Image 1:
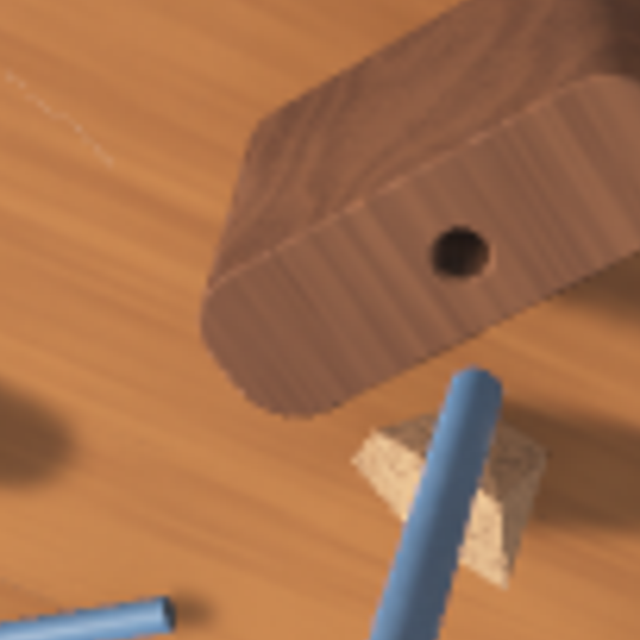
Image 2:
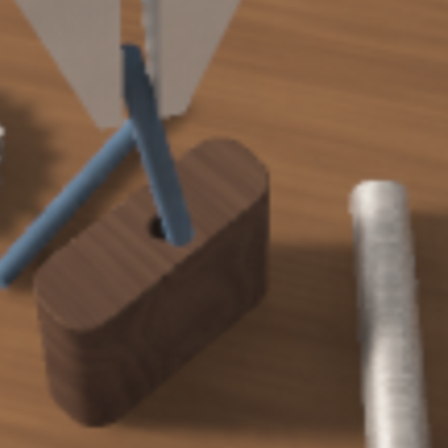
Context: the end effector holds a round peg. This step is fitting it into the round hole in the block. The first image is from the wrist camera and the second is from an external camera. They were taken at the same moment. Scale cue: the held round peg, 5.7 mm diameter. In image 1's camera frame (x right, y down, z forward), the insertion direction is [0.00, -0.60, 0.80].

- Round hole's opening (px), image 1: [462, 257]
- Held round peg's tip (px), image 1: [476, 391]
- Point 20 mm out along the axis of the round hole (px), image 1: [457, 351]
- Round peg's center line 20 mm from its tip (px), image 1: [444, 498]
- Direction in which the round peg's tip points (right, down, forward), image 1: [0.13, -0.60, 0.79]
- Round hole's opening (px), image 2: [163, 226]
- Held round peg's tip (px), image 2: [180, 234]
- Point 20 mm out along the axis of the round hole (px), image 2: [161, 174]
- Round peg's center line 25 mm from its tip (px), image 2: [161, 170]
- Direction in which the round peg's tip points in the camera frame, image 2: [0.17, 0.60, 0.78]
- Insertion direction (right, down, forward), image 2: [0.05, 0.63, 0.77]
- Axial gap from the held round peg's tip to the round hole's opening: 12 mm
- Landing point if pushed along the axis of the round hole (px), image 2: [181, 263]
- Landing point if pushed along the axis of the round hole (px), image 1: [478, 336]
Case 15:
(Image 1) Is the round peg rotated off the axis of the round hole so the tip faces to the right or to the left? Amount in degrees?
8° right
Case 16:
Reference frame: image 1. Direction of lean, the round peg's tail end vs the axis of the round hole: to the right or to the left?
Left
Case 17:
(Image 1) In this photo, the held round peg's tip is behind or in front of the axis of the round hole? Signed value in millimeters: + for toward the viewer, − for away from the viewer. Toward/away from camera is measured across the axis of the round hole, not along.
-10
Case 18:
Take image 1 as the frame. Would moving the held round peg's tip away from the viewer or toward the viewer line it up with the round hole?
Toward
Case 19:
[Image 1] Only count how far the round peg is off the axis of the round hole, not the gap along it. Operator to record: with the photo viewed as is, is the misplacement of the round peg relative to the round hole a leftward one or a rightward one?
Rightward
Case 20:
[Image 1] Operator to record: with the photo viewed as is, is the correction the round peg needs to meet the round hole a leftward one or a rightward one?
Leftward
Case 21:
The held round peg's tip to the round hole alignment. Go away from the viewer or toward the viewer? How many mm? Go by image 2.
9 mm away
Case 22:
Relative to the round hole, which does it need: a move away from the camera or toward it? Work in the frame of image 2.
away
